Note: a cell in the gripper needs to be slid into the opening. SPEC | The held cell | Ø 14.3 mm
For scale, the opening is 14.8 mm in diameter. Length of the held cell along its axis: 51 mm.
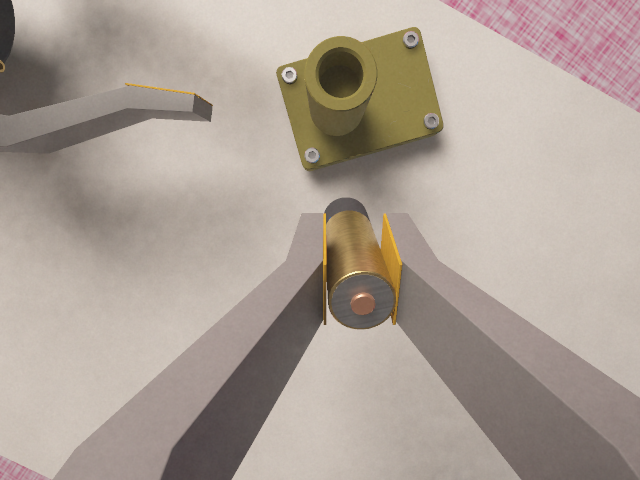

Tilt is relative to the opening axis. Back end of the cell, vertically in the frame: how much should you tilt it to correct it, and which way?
18°, up

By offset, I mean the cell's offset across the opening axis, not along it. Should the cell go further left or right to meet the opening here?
left

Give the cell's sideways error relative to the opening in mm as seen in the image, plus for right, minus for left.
+1 mm

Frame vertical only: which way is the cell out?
Toward the bottom
